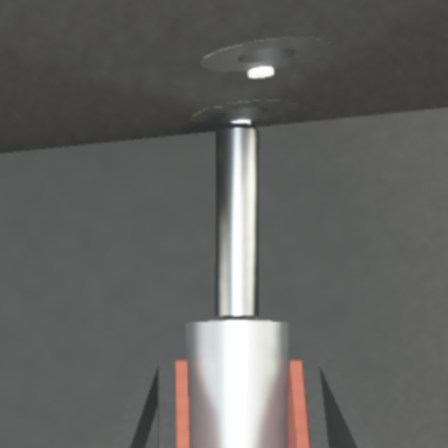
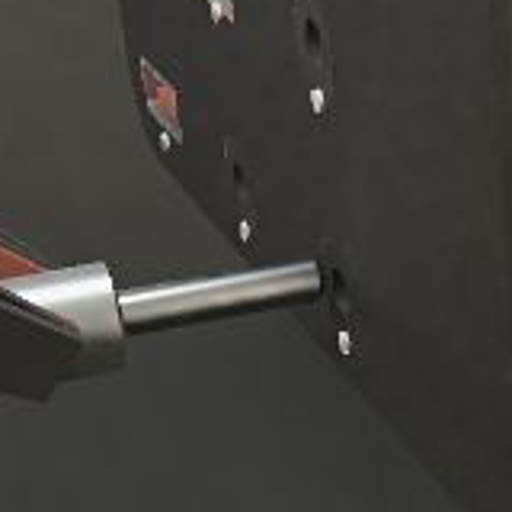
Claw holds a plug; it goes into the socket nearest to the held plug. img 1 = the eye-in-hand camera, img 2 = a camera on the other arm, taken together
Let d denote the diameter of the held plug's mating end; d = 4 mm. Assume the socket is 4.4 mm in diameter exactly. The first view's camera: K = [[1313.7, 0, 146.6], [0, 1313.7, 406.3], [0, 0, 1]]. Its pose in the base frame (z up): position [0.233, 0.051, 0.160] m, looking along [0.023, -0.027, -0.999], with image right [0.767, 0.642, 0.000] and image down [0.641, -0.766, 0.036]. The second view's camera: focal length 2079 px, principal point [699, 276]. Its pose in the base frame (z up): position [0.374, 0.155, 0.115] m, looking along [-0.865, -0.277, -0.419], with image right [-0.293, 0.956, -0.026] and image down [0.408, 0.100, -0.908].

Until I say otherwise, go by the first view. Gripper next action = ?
Swing the plug's back end 5.8° right, pivoting on its tip. Move the plug 0.7 mm right and 1.4 mm farther from the camera. Then guide it straight in.

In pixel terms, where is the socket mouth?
[244, 111]

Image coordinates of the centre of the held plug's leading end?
[237, 125]

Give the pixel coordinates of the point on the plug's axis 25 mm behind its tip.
[236, 399]

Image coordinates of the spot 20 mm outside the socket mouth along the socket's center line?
[265, 327]

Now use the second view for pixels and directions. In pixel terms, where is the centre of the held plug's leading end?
[321, 277]

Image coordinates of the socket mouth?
[341, 290]

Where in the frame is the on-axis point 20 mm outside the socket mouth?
[115, 344]

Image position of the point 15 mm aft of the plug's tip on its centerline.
[149, 309]

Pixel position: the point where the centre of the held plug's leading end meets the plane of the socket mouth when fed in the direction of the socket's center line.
[336, 273]

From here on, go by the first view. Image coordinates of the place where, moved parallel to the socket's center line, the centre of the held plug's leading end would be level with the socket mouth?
[235, 110]
